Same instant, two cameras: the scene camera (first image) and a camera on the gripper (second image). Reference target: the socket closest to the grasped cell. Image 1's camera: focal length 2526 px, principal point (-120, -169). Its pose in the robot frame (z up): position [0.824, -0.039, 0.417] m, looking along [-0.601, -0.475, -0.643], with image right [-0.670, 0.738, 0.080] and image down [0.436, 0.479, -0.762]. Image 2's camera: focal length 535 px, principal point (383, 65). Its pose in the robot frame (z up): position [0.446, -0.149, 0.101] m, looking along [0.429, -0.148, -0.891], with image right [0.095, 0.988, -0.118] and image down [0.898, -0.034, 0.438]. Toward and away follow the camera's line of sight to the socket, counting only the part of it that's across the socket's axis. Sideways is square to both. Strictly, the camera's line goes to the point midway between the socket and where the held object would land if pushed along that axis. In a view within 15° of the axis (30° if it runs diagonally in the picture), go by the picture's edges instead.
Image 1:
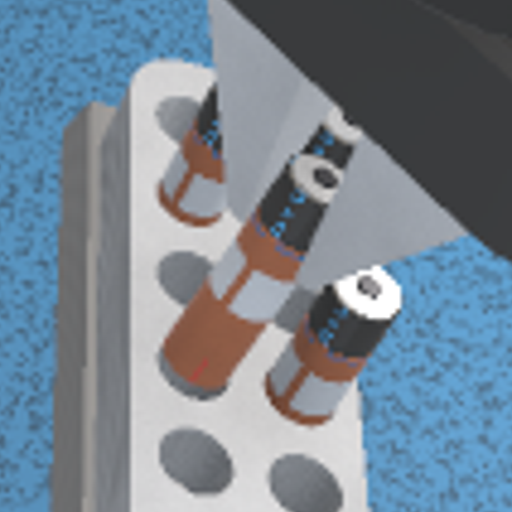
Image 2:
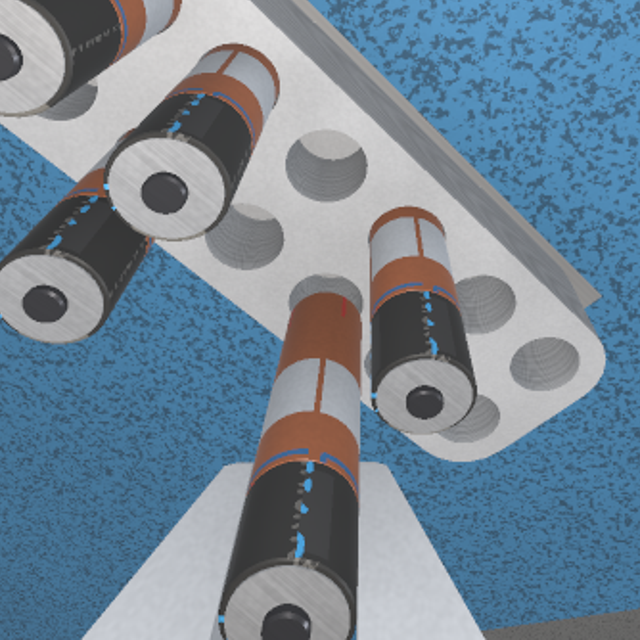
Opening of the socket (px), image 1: (193, 367)
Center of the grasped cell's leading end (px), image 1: (194, 361)
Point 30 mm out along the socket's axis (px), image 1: (250, 272)
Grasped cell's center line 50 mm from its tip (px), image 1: (323, 180)
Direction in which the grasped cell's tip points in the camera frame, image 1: [-0.41, 0.77, 0.50]
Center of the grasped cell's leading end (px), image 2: (325, 325)
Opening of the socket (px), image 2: (326, 304)
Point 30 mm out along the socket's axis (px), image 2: (310, 454)
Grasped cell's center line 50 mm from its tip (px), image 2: (287, 622)
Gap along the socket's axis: 3.6 mm
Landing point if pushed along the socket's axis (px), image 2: (326, 311)
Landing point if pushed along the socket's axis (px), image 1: (188, 372)

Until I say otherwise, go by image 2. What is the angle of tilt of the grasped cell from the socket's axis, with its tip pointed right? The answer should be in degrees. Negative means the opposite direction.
1

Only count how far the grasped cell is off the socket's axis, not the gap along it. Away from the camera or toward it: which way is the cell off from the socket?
away

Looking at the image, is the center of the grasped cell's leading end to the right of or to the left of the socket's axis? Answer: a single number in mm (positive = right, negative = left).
0.3

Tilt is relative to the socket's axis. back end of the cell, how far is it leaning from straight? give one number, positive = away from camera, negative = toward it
-11°

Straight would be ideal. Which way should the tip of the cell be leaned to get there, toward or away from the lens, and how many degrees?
Toward the lens, 11°

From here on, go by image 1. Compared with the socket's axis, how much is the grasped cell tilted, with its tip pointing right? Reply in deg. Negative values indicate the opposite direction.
-4
